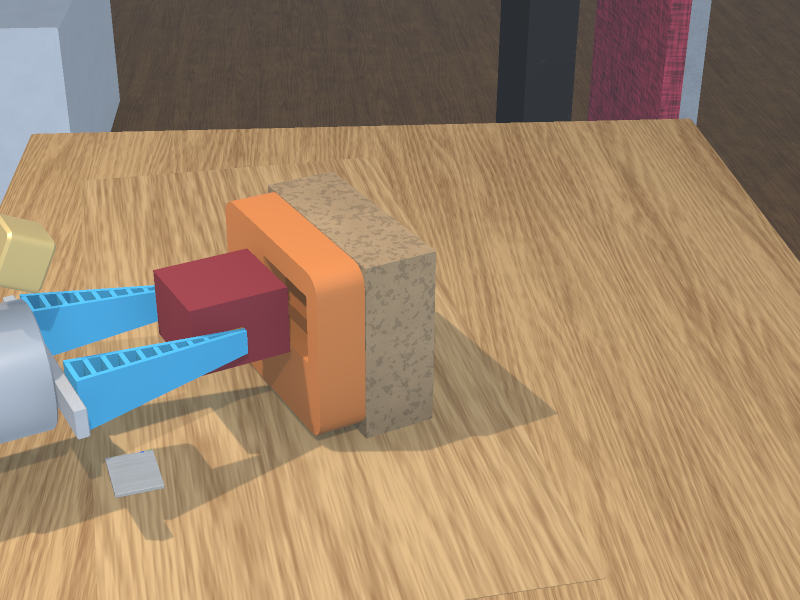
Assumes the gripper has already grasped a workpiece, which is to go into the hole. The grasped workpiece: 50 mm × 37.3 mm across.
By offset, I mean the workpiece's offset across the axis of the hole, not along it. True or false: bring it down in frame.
True

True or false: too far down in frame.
False

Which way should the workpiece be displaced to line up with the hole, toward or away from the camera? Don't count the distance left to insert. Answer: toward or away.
toward

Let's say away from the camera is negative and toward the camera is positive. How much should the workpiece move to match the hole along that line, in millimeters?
+13.4 mm

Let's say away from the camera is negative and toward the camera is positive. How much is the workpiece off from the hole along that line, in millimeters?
-13.4 mm
